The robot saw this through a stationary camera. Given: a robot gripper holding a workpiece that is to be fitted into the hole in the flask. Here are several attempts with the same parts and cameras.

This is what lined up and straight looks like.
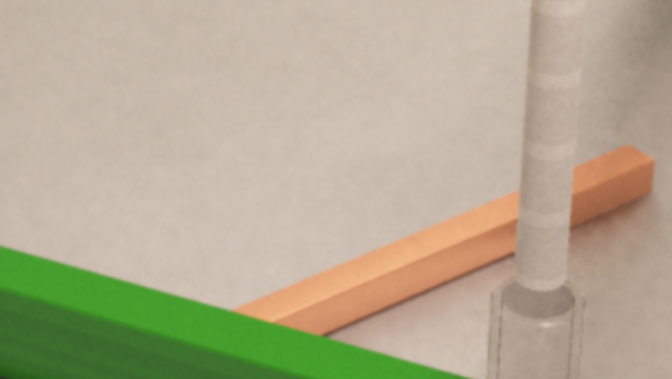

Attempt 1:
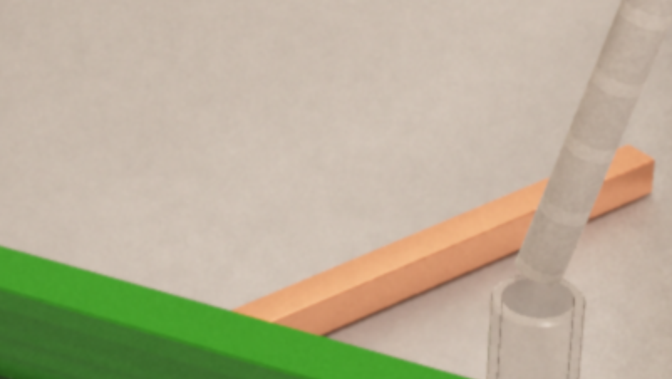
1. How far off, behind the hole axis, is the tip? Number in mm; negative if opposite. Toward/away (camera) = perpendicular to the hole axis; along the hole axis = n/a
+5
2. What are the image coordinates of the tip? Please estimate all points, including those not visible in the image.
[539, 268]
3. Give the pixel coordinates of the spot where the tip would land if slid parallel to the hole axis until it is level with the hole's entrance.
[538, 279]
